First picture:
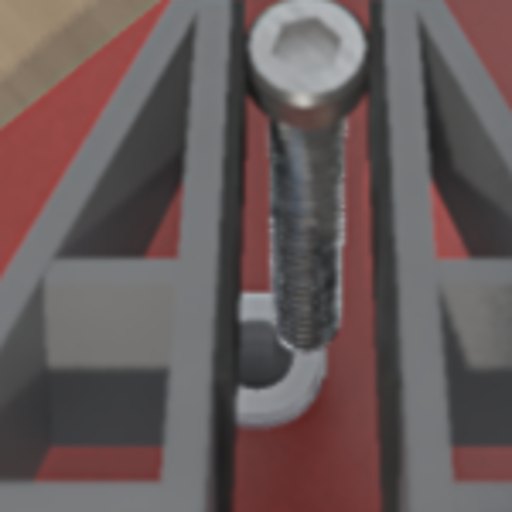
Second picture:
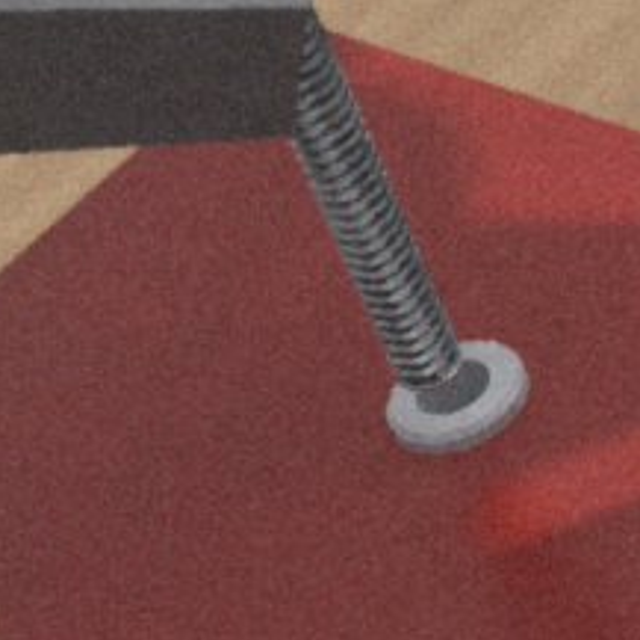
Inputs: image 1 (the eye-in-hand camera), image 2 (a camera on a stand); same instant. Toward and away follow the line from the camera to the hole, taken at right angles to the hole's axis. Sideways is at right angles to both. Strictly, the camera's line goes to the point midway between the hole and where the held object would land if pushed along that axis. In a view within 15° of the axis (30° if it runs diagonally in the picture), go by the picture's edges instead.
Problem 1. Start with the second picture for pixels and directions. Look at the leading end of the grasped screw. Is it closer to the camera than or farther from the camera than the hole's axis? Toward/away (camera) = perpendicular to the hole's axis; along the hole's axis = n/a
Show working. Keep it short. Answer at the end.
The second picture: tip at (431, 368), hole at (452, 387)
The first picture: tip at (306, 323), hole at (256, 354)
Let g be the gap along the axis, d the offset away from the second picture's camera, and s the offset to the right in the second picture
s ≈ -0.6 mm
In the second picture it looks 1.4 mm out along the axis: 0.79 g + 0.61 d = 1.4
In the first picture it looks 2.9 mm across the axis (right is positive): -0.97 d - 0.22 s = 2.9
Solving: g = 4.0 mm, d = -2.9 mm
So: Closer
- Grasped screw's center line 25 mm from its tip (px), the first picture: (307, 95)
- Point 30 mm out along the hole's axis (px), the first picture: (247, 103)
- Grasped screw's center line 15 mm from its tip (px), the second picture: (339, 159)
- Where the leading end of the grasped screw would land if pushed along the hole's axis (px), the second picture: (456, 420)
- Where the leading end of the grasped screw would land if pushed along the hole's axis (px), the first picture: (306, 351)
